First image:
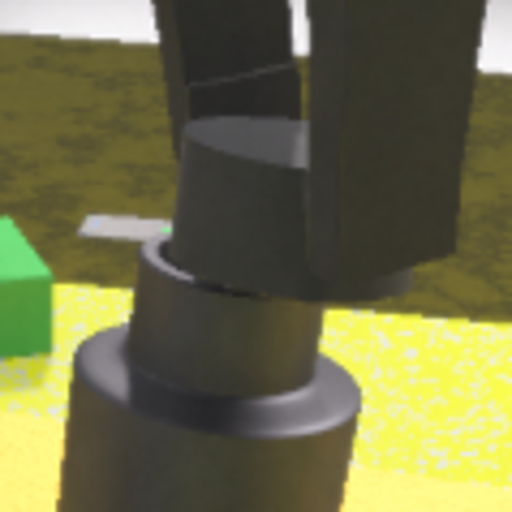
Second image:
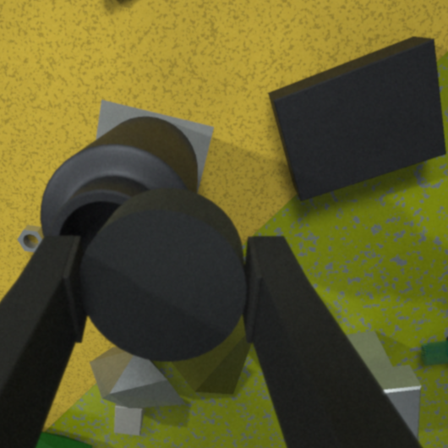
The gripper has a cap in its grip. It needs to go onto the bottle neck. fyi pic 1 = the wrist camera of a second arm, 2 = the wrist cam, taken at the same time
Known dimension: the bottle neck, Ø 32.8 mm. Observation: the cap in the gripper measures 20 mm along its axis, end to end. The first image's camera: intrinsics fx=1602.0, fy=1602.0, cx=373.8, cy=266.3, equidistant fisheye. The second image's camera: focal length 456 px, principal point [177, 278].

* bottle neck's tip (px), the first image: [235, 259]
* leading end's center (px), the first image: [290, 266]
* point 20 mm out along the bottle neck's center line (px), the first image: [253, 145]
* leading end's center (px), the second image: [171, 258]
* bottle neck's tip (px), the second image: [106, 248]
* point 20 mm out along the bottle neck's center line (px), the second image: [90, 277]
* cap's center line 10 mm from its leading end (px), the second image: [166, 274]
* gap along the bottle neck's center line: 5.7 mm
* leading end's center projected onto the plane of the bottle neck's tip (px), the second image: [172, 251]
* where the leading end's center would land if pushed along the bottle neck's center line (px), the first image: [284, 300]
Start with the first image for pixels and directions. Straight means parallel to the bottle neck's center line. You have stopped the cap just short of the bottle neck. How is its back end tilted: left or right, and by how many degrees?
Left, 2°
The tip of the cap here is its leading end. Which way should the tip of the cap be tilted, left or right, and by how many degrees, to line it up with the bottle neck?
Left, 2 degrees
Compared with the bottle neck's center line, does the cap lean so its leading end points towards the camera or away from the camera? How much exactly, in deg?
3 deg towards
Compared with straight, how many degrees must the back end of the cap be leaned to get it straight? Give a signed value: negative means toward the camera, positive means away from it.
-3°
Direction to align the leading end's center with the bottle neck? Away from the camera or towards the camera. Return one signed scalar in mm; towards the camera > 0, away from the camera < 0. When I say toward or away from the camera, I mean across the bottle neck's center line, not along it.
-16.2
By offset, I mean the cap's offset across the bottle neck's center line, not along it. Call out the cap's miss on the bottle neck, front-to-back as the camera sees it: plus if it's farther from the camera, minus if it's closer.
-16.2 mm
